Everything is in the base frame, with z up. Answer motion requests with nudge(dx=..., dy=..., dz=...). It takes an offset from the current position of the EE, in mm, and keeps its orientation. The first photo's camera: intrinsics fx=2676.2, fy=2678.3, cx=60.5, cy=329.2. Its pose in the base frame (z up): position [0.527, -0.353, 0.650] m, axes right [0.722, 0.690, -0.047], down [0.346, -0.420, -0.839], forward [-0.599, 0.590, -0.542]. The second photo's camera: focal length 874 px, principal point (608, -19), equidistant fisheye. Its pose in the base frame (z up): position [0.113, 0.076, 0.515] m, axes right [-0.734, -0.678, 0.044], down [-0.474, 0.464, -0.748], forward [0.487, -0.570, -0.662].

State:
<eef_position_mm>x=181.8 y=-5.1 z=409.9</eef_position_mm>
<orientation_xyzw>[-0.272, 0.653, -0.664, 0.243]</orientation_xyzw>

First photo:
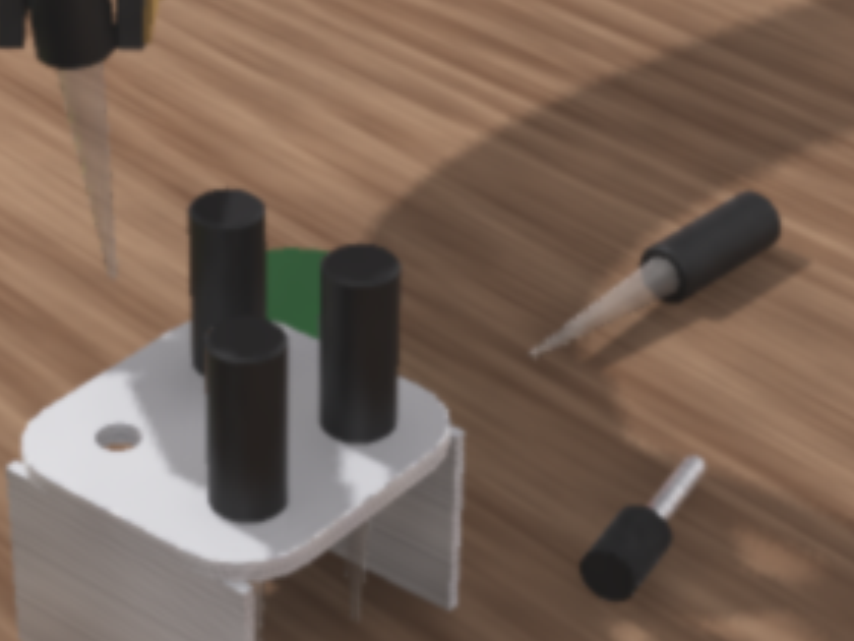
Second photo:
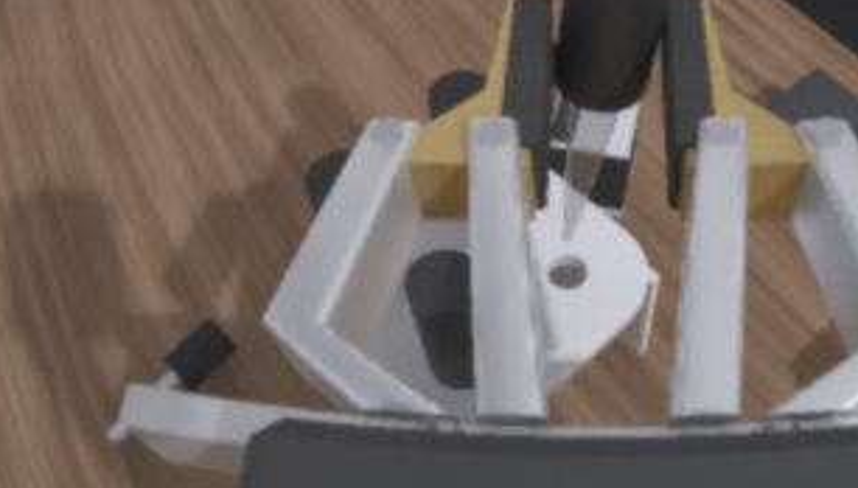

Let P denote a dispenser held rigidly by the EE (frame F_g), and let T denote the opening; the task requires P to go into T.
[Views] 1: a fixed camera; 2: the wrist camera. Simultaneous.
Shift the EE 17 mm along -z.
nudge(dx=0.0, dy=0.0, dz=-17.0)
